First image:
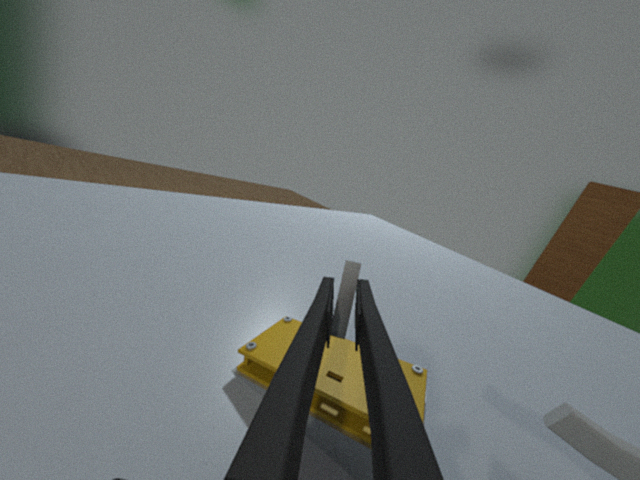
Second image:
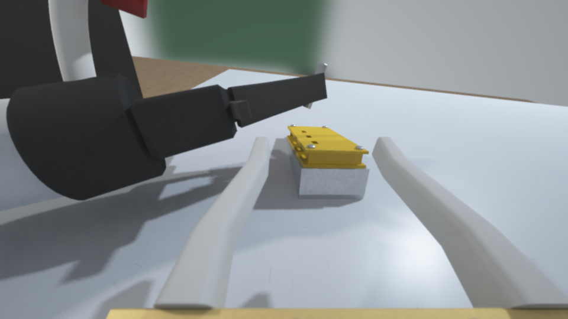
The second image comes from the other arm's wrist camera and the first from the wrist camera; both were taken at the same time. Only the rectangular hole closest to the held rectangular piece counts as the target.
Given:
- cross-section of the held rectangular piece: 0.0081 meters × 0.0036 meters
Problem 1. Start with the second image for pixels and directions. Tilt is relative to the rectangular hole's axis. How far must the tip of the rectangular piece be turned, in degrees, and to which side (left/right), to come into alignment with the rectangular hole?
16 degrees, right
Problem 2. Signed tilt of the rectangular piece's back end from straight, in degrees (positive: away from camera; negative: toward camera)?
+4°
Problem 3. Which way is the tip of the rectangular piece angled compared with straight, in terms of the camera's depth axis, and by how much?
Toward the camera, 4°
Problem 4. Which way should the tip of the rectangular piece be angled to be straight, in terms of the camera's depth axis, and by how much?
Away from the camera, 4°
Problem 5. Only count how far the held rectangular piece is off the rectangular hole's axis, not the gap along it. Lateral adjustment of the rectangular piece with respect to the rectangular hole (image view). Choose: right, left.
Right
